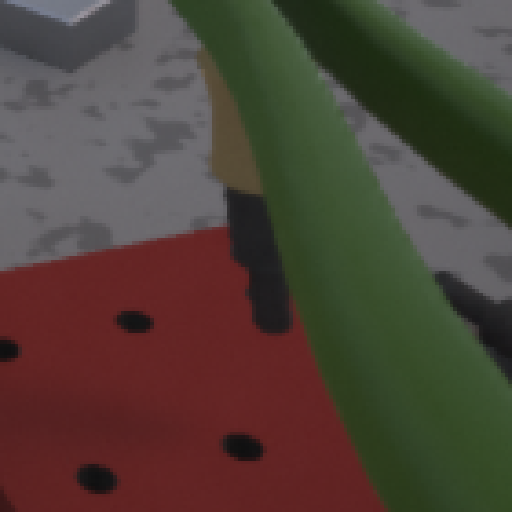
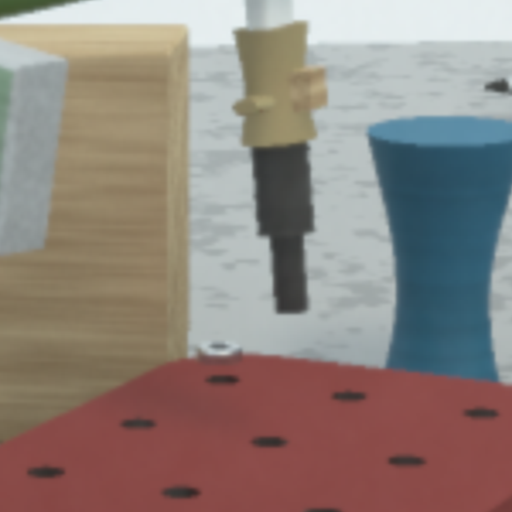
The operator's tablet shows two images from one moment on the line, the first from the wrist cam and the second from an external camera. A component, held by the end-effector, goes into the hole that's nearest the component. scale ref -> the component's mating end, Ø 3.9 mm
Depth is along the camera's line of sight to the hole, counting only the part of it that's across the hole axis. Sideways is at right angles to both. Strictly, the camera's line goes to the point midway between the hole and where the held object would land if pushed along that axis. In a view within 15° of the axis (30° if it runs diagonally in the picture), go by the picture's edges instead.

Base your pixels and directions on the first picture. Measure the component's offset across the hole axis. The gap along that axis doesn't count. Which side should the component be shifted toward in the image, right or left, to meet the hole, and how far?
Left, 3 mm

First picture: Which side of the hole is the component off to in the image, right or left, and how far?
Right, 3 mm

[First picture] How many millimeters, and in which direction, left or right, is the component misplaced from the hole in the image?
3 mm, right

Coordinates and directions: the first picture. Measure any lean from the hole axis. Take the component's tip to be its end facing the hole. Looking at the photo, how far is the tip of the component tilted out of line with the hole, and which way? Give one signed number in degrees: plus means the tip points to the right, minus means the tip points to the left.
7°

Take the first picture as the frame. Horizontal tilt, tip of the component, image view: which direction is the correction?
Left

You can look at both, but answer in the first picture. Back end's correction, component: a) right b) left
a

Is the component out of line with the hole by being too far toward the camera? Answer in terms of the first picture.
No
